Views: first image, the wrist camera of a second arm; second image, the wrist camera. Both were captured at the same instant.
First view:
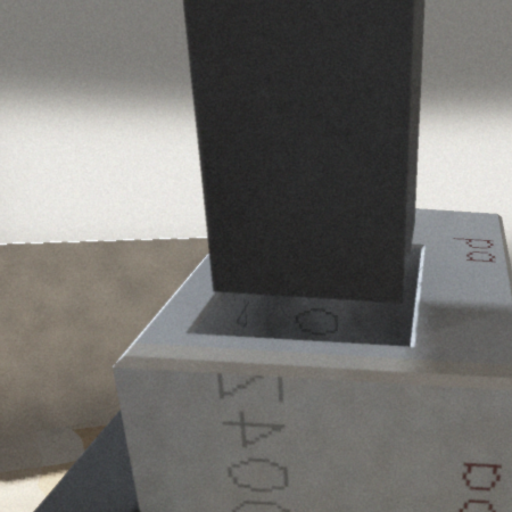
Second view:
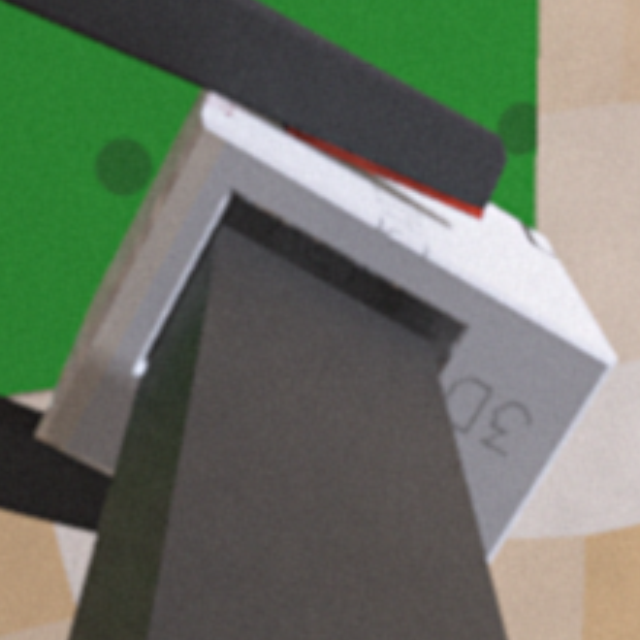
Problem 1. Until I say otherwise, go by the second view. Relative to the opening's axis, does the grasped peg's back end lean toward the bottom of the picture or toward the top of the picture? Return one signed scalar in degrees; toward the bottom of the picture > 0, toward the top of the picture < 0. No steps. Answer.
0
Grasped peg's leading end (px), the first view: [328, 252]
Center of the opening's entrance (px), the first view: [324, 281]
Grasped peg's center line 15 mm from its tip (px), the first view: [325, 84]
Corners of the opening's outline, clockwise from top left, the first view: [259, 235], [421, 245], [410, 344], [190, 331]
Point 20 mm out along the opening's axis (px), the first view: [319, 65]
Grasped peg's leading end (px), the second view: [286, 360]
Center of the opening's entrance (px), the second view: [301, 349]
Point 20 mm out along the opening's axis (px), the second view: [302, 414]
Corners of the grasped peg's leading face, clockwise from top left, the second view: [221, 223], [430, 343], [346, 486], [139, 377]
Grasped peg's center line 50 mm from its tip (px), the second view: [283, 572]
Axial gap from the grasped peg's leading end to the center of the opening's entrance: 3.6 mm
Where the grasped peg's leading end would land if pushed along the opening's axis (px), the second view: [286, 349]
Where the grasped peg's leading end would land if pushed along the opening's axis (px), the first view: [328, 287]
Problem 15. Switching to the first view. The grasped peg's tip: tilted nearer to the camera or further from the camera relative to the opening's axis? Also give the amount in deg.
0°
